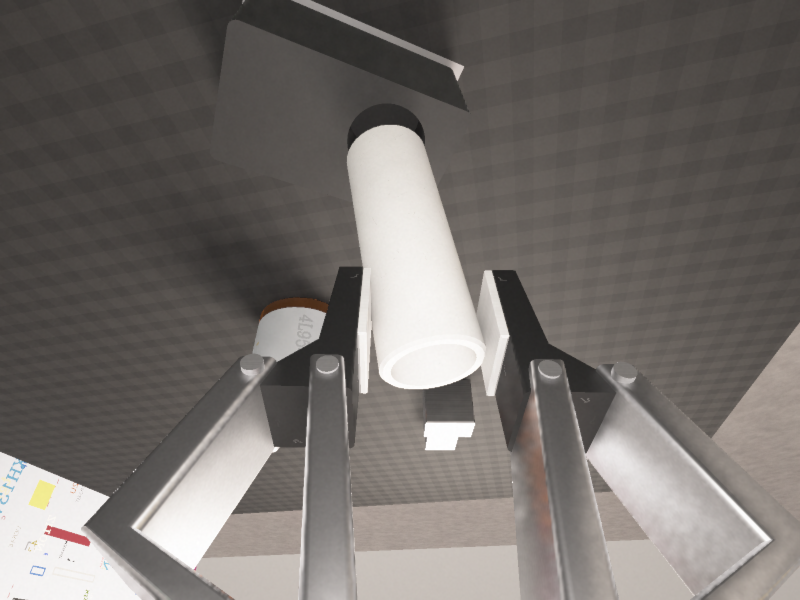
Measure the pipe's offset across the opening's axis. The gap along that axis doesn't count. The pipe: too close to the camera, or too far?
Too far

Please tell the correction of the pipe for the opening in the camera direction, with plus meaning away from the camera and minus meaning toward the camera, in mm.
-1.5 mm

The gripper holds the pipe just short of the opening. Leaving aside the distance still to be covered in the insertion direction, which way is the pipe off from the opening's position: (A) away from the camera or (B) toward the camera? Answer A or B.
A

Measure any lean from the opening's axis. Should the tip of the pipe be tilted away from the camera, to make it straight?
Yes

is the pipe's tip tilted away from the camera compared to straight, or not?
no

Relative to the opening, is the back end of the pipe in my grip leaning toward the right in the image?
Yes
